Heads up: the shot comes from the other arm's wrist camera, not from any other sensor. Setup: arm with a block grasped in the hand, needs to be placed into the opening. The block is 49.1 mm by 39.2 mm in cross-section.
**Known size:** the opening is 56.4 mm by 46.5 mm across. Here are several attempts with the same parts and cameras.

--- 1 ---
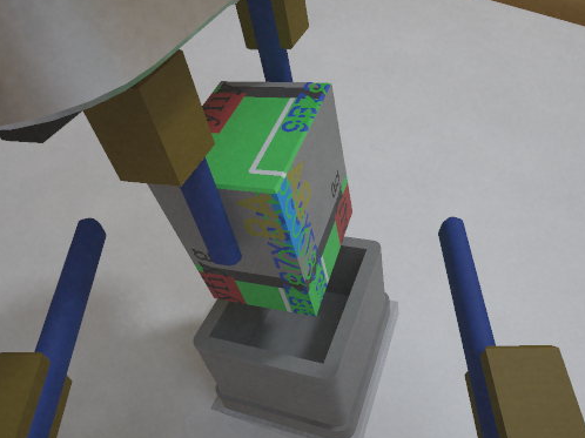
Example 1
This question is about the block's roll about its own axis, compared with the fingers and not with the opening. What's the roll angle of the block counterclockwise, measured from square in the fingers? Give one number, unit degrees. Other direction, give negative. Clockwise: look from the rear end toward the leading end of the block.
0.0

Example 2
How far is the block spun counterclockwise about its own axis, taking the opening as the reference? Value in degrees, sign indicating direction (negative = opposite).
1.6

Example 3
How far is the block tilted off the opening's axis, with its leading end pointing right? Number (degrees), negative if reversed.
2.3

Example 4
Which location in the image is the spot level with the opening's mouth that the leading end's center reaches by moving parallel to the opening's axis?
(295, 284)

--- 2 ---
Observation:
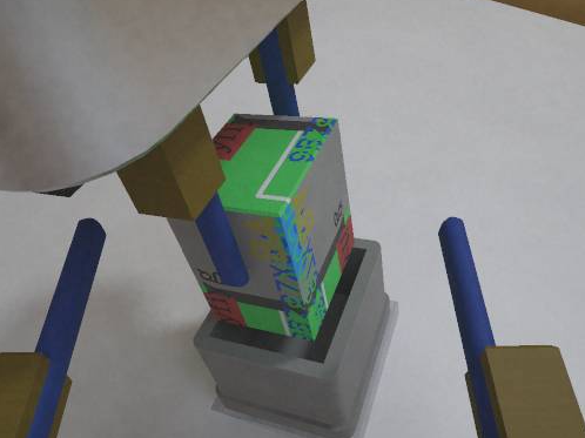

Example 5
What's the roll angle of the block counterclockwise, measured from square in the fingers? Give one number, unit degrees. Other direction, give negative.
0.0

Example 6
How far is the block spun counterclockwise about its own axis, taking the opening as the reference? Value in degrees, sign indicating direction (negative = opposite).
0.0

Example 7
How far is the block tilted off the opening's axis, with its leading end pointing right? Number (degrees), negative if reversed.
0.0

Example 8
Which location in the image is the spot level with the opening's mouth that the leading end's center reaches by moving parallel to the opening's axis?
(292, 290)

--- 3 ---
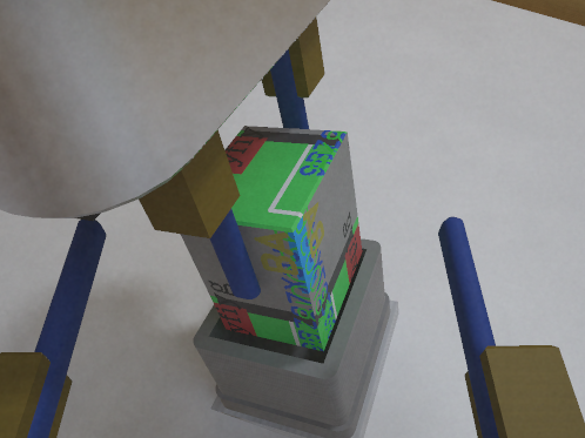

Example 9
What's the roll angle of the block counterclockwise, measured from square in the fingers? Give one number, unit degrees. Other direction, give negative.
0.0

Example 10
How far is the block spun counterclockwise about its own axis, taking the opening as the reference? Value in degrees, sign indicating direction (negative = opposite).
0.0

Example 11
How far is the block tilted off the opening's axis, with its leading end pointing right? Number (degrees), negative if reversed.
0.1

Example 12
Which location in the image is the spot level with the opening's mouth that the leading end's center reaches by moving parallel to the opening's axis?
(298, 292)

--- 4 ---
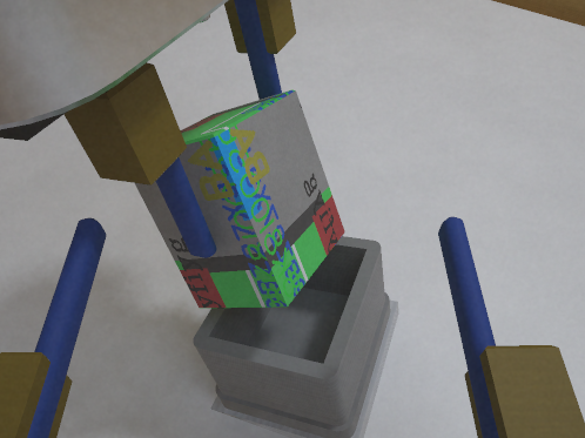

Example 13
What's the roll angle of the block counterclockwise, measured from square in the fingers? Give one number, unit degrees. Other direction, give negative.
2.1

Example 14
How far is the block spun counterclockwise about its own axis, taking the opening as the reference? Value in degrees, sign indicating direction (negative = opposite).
-1.7

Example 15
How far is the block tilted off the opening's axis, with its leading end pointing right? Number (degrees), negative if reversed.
5.6

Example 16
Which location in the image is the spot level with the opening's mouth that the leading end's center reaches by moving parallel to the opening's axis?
(283, 293)

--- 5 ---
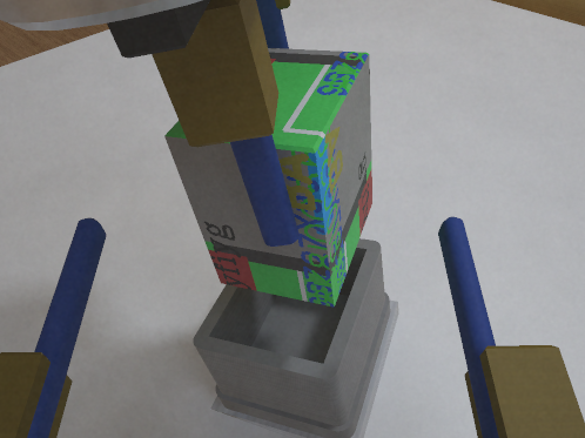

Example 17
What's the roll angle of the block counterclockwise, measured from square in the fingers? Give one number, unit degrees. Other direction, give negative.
-18.7

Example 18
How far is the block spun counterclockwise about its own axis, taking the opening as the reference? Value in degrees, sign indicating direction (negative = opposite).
1.1

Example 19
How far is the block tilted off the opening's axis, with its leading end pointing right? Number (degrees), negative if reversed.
-2.5

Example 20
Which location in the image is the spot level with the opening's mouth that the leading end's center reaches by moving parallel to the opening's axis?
(314, 294)

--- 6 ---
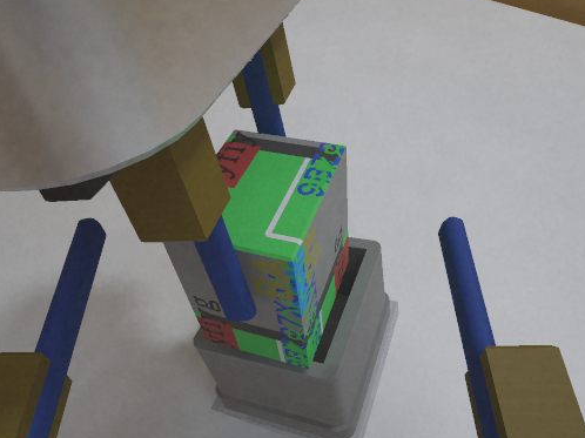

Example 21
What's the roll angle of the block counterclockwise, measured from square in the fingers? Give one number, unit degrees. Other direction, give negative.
-8.1

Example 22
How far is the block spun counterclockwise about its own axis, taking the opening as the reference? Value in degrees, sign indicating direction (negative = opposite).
1.1

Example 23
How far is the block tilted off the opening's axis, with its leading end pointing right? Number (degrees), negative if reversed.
-3.9

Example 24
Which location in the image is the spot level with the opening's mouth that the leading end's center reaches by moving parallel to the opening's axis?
(284, 306)

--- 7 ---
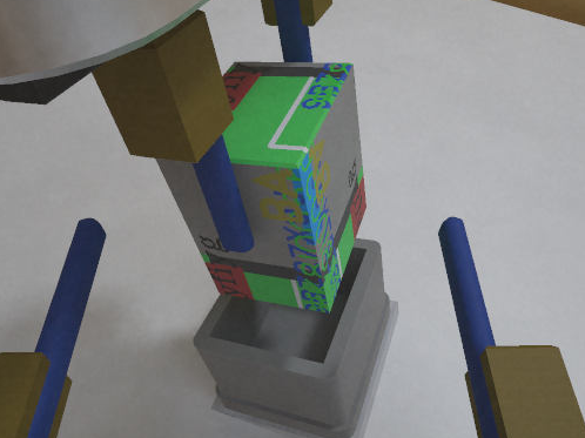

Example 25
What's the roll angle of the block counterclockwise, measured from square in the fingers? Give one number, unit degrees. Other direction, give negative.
1.7

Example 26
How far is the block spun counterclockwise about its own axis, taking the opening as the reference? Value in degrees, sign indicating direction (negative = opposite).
1.7

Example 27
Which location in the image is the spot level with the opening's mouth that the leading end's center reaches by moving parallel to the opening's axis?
(308, 293)

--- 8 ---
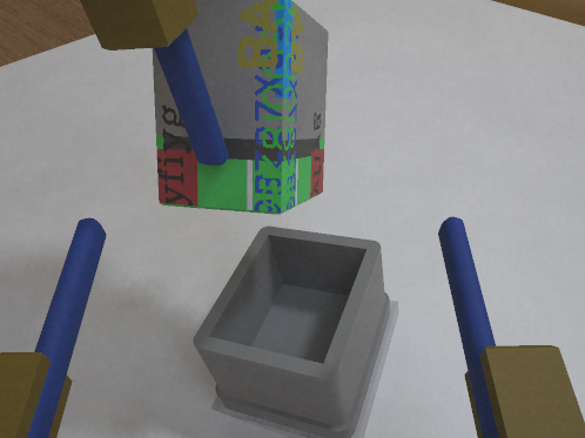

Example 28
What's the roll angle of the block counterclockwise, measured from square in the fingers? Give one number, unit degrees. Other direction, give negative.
-0.8

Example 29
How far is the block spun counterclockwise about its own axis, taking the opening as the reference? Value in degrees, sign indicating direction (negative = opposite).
6.9

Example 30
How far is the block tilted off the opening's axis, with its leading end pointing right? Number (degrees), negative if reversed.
-16.9

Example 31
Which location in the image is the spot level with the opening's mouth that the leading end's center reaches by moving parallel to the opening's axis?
(277, 284)
